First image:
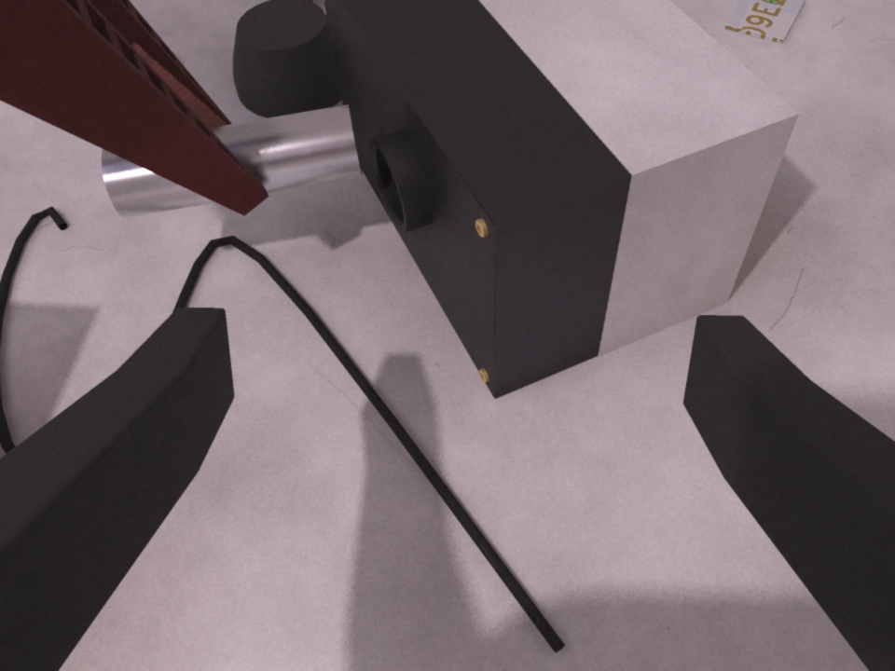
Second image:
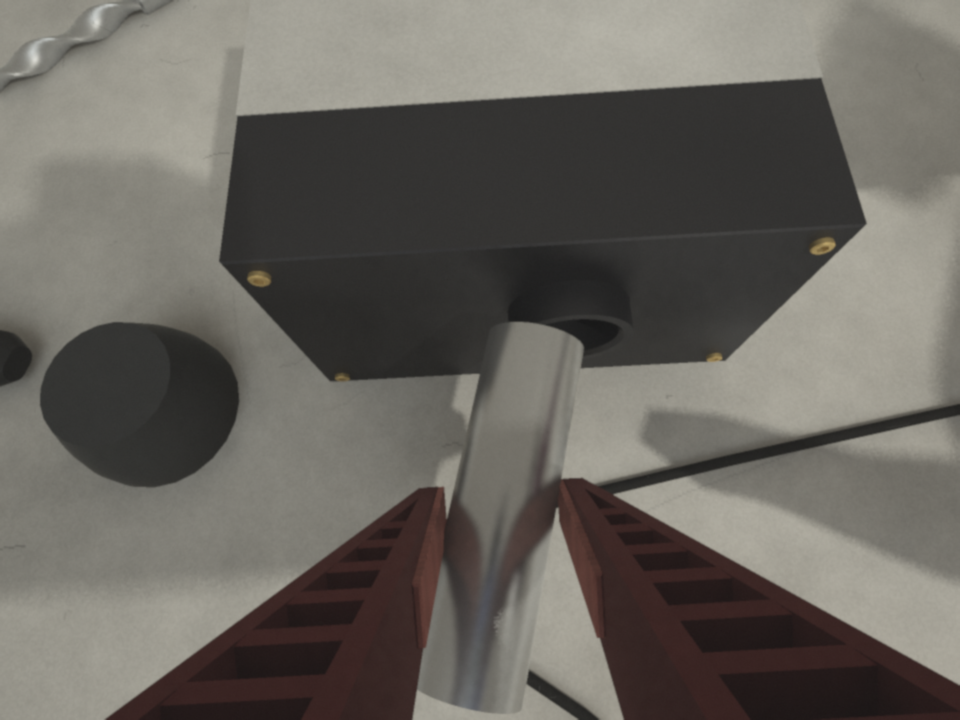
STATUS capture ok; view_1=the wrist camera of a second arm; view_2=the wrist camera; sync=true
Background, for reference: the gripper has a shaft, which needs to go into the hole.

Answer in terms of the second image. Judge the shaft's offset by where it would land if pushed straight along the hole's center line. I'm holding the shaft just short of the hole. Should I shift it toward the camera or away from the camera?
I should shift it away from the camera.
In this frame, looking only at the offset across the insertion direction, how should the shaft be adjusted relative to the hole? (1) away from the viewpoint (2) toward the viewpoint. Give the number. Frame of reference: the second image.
1
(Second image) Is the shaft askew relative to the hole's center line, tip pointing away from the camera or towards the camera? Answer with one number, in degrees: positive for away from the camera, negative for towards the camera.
0
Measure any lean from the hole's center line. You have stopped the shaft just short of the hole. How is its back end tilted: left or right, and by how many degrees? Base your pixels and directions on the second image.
Left, 15°
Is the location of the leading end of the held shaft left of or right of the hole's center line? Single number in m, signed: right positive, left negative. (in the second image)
-0.0074
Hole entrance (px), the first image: (387, 186)
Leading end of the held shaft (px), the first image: (355, 141)
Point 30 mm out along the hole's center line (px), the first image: (284, 222)
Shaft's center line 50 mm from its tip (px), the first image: (172, 172)
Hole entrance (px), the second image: (571, 340)
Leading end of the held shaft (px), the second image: (535, 341)
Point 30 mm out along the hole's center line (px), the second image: (585, 475)
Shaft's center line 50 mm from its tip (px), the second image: (484, 601)
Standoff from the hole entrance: 0.0044 m
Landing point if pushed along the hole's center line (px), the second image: (534, 321)
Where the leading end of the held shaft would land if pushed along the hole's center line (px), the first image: (370, 136)
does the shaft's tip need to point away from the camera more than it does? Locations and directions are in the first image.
yes
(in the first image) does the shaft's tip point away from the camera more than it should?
no
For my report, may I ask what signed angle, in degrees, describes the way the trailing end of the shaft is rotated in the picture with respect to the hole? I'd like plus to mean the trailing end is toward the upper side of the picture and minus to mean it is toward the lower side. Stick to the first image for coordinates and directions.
+9°
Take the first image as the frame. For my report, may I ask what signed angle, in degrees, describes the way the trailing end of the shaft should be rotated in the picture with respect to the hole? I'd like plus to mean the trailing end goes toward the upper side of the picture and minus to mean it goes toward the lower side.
-9°
